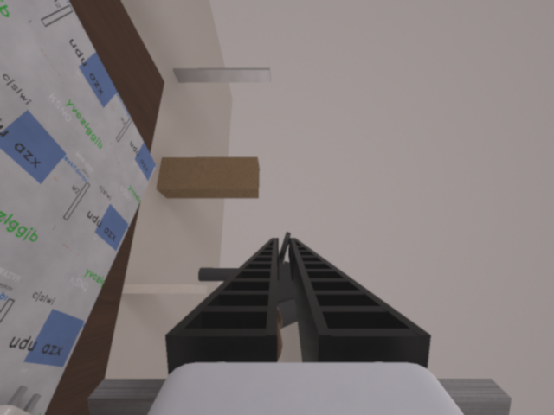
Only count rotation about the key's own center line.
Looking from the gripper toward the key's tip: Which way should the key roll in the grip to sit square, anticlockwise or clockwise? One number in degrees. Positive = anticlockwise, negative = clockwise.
17

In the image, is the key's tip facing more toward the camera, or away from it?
away

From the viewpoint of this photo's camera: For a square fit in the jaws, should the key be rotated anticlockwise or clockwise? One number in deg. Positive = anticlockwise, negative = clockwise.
17
